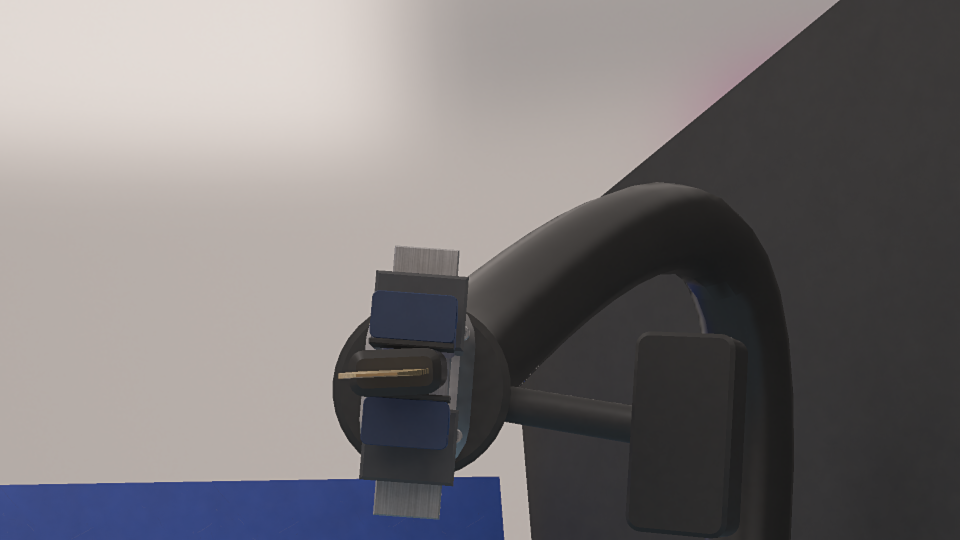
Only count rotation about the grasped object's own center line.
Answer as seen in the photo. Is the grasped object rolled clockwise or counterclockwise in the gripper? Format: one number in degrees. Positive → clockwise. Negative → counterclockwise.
-7

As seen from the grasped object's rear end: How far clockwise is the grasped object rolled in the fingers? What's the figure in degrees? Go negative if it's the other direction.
+7

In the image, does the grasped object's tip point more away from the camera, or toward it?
Toward

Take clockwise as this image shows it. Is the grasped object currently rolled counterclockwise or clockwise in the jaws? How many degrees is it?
Counterclockwise, 7 deg
